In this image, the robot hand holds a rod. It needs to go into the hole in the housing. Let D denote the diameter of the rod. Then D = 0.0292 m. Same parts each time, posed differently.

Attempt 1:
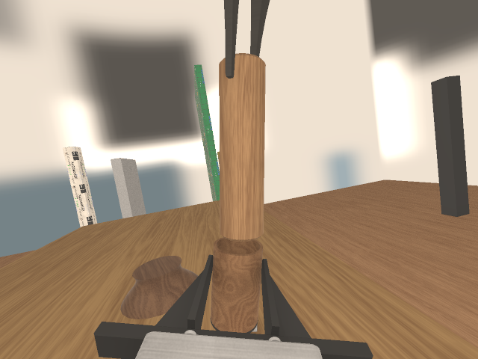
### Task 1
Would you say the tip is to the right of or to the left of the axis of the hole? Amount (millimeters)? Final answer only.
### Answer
right, 1.7 mm

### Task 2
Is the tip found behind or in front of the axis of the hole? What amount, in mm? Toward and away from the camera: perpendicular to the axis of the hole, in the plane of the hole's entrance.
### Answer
behind, 0.9 mm

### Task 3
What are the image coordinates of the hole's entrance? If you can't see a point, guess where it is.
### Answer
(238, 244)

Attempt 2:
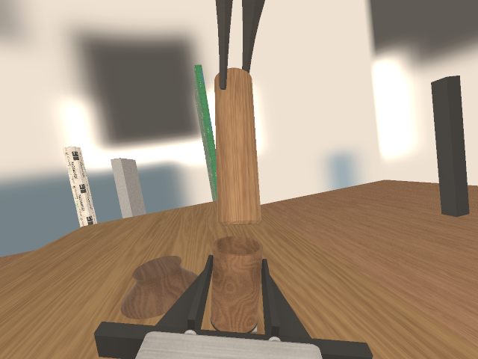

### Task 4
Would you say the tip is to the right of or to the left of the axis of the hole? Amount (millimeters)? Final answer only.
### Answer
0.0 mm

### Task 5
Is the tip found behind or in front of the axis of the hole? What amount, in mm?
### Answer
0.0 mm

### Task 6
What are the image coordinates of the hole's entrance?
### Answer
(238, 244)

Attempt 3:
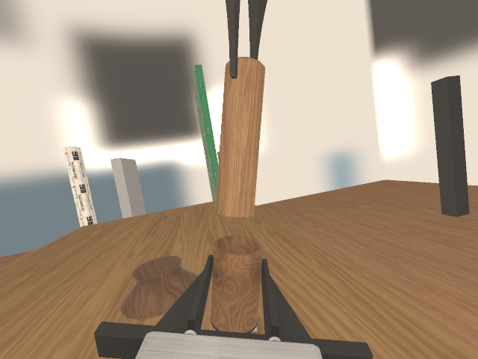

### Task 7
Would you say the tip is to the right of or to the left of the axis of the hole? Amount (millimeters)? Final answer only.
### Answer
left, 4.1 mm

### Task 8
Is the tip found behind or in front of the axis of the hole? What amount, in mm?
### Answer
behind, 18.4 mm

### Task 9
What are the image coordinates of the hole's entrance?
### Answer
(238, 244)

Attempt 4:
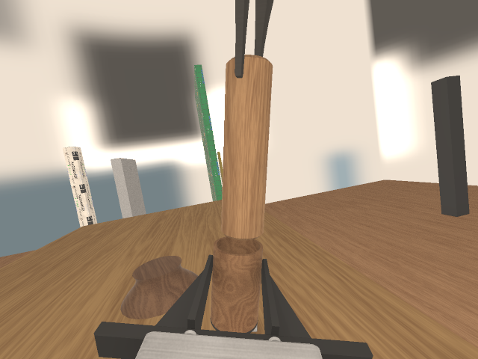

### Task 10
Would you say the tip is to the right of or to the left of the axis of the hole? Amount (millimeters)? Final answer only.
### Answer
right, 2.1 mm

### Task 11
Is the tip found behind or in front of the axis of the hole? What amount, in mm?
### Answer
behind, 5.4 mm

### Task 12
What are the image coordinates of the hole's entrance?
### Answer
(238, 244)

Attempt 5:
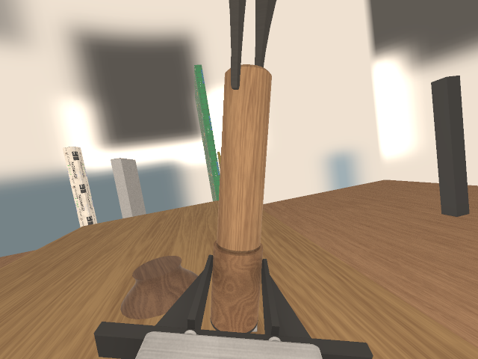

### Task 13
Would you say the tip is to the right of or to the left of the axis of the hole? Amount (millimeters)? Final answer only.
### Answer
0.0 mm

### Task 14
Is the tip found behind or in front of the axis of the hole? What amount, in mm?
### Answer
0.0 mm

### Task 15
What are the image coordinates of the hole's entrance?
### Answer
(238, 244)

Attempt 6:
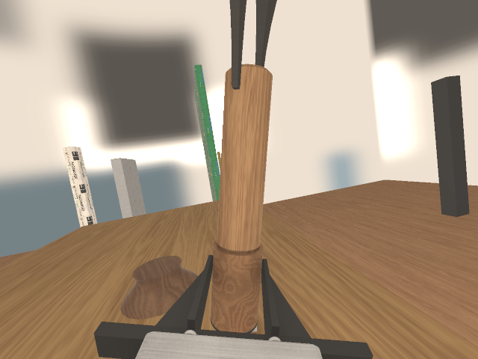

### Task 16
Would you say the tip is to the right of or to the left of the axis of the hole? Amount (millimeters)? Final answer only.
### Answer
0.0 mm

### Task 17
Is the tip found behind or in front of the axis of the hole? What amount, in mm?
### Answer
0.0 mm

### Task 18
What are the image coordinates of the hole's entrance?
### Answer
(238, 244)

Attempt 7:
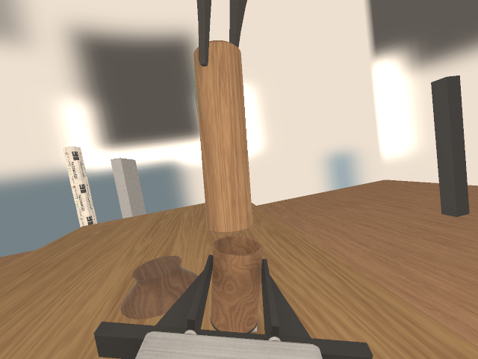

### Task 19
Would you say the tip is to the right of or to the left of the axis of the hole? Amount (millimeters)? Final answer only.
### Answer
left, 5.9 mm

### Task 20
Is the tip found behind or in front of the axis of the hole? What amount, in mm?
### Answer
in front, 5.0 mm

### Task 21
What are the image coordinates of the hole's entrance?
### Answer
(238, 244)

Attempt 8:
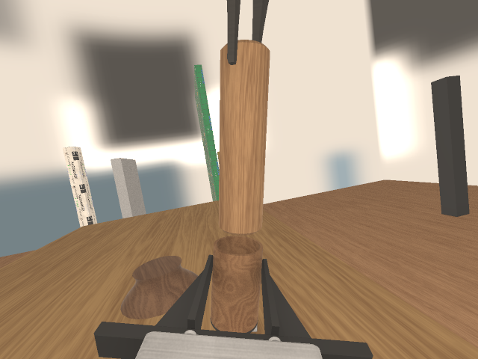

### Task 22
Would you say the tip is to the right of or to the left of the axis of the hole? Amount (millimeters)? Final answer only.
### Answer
right, 0.6 mm

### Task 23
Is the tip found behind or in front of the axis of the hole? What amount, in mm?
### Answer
behind, 2.0 mm

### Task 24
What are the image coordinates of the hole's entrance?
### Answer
(238, 244)
